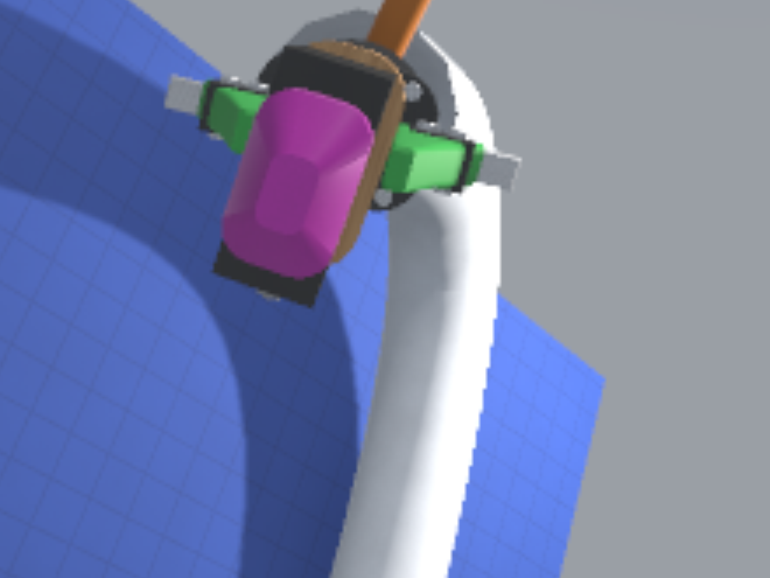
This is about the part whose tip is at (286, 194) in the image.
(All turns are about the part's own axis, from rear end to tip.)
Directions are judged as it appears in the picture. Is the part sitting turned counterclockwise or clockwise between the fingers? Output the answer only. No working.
clockwise
